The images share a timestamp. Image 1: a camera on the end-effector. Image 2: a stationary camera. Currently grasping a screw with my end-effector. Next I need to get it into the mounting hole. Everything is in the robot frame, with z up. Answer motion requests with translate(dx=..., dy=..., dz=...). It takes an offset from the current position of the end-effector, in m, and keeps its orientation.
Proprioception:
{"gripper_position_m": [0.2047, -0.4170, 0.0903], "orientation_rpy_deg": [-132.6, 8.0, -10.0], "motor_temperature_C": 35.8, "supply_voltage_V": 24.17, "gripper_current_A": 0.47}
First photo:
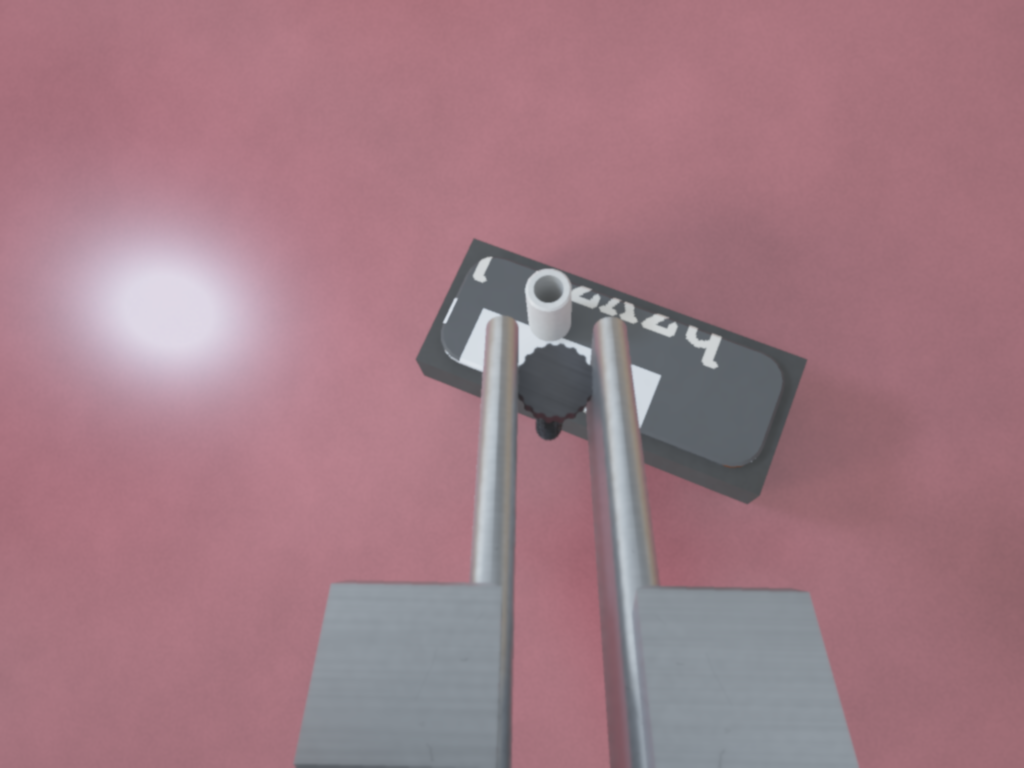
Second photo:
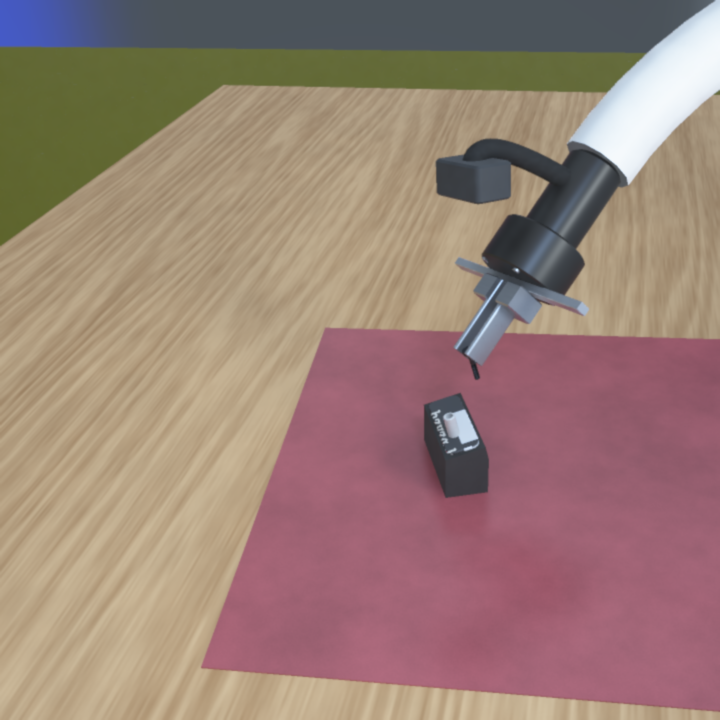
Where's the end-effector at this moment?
[0.2047, -0.4170, 0.0903]

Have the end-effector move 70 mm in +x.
translate(dx=0.0700, dy=0.0000, dz=0.0000)
